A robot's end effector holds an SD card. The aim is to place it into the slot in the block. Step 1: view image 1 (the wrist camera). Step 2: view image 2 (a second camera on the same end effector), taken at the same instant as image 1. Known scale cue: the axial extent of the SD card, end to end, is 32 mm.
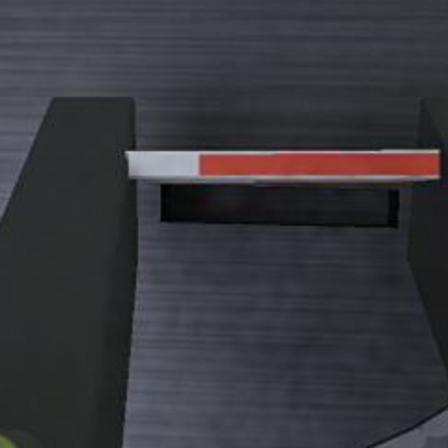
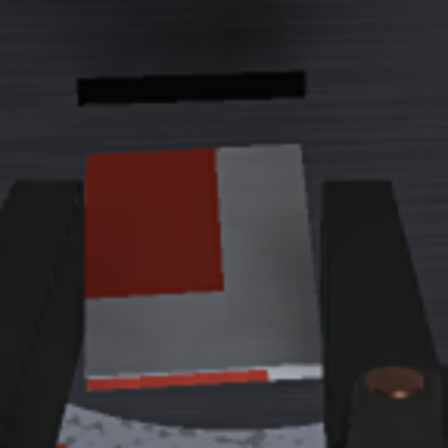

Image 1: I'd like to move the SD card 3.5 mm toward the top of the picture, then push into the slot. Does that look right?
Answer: No. That move goes the wrong way. Move the SD card 3.5 mm toward the bottom of the picture. Then slide it straight in.
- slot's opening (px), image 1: (278, 206)
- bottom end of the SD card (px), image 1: (280, 172)
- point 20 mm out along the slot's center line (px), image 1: (279, 207)
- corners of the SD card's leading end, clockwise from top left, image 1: (165, 163), (397, 162), (397, 182), (165, 183)
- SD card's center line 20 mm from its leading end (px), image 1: (280, 168)
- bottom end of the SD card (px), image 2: (193, 154)
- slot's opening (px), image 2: (191, 88)
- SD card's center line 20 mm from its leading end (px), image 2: (200, 288)
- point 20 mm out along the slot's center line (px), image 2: (198, 215)
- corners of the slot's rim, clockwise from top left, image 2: (75, 78), (306, 70), (305, 98), (77, 105)
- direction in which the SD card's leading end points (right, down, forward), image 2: [-0.07, -0.67, 0.74]
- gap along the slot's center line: 7.2 mm
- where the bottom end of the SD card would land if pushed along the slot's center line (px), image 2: (191, 110)
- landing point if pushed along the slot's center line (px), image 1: (280, 174)
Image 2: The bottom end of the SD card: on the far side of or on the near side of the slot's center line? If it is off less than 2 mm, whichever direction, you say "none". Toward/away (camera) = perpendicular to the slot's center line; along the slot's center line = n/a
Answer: far side
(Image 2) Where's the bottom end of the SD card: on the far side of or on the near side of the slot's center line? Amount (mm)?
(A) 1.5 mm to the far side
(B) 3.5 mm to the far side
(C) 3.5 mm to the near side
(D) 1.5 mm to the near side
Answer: B
